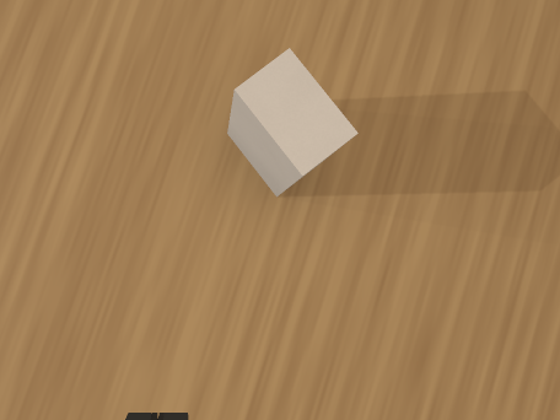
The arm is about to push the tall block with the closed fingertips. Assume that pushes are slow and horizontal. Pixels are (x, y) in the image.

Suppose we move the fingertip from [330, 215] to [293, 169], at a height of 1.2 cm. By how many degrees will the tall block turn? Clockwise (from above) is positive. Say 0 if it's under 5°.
0

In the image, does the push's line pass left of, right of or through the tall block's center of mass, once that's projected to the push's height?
Through it

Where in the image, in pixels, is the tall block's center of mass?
[282, 133]

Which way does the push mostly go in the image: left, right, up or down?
up
